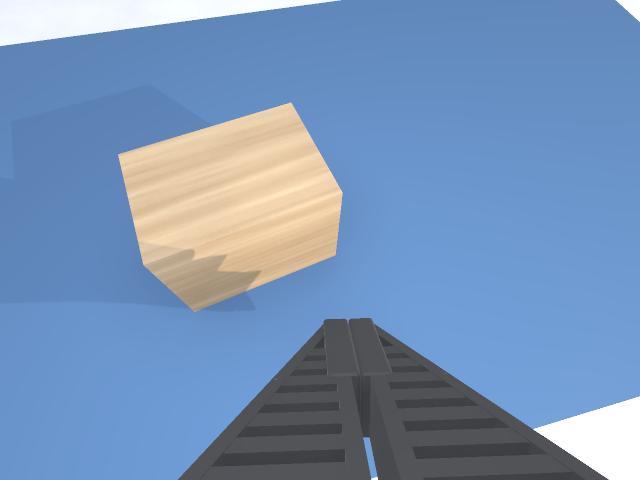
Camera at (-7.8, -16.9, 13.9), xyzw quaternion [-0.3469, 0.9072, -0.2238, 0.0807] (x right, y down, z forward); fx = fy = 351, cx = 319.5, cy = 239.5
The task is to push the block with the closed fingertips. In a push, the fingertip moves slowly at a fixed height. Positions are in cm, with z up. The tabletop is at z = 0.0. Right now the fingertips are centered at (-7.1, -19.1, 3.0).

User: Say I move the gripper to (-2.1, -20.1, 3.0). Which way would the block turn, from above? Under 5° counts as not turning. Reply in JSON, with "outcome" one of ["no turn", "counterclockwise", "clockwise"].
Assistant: {"outcome": "no turn"}
